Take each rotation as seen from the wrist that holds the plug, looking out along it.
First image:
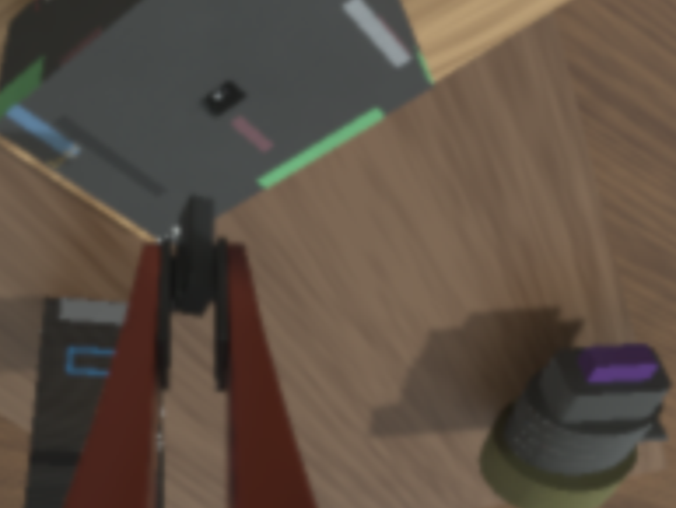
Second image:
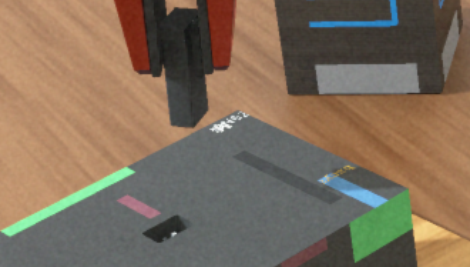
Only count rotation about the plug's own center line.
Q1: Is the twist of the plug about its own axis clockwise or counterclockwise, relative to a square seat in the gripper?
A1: Clockwise
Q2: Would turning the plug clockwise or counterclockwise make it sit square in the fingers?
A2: Counterclockwise
